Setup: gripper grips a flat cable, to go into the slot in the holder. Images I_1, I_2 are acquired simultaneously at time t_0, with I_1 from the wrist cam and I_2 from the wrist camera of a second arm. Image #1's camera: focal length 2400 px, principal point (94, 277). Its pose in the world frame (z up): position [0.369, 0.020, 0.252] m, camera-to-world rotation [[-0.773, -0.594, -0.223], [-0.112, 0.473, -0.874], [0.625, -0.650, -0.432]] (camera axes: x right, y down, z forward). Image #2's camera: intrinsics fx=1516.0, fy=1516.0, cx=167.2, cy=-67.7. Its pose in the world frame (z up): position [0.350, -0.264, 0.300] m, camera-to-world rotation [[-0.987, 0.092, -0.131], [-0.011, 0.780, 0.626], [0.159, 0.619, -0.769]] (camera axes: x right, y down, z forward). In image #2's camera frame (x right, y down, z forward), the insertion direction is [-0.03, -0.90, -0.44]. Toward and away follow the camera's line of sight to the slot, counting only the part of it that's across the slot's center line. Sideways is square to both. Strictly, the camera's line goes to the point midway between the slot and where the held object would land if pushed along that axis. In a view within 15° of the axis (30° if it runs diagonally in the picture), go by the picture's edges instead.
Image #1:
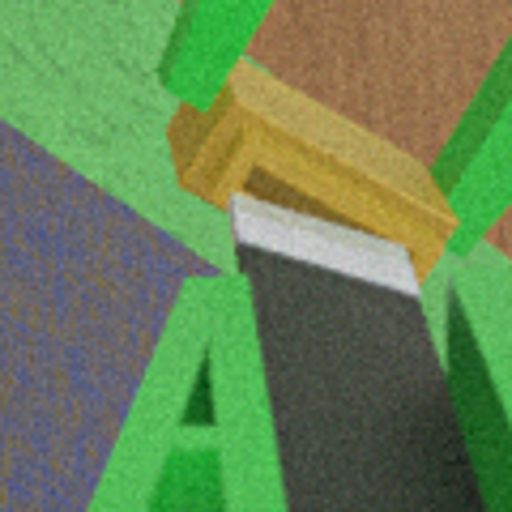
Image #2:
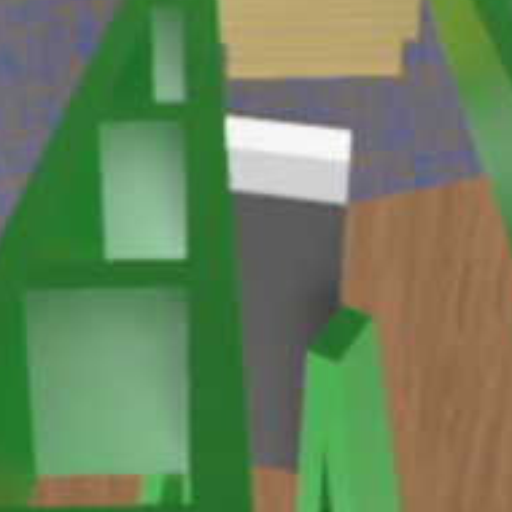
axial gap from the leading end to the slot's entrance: 6.9 mm

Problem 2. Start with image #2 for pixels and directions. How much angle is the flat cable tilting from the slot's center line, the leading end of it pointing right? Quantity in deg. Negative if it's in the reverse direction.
1.2
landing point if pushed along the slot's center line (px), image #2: (288, 67)
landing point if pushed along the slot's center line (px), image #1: (305, 200)
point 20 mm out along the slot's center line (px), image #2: (308, 213)
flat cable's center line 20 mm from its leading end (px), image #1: (339, 322)
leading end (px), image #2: (287, 121)

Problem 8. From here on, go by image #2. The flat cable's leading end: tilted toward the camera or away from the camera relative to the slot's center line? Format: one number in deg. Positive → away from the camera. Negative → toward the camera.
-2.8

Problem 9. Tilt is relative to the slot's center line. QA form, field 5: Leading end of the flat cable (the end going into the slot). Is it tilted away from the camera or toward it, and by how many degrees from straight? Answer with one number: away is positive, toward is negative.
-2.8°
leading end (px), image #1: (316, 226)
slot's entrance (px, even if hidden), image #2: (311, 63)
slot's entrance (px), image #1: (327, 224)

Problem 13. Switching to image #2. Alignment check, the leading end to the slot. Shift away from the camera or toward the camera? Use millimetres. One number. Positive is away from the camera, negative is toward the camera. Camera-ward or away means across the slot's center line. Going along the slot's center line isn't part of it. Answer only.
1.0

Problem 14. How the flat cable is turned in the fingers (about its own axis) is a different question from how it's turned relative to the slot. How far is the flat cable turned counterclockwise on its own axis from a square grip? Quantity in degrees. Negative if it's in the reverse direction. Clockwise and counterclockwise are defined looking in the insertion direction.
-20.3

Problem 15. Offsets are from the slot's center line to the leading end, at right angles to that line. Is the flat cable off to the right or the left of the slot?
It's off to the left.

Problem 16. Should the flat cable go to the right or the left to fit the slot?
It should go to the right.
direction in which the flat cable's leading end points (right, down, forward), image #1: [0.01, -0.35, 0.94]
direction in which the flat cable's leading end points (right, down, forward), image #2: [-0.01, -0.88, -0.48]

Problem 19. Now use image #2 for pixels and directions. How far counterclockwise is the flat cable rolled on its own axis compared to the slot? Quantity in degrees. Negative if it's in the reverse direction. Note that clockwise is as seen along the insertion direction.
12.1

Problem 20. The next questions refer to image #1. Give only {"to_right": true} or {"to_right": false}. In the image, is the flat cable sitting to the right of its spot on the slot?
{"to_right": false}

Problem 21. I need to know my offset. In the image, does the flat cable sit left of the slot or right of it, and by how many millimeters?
Left of it, 0.9 mm
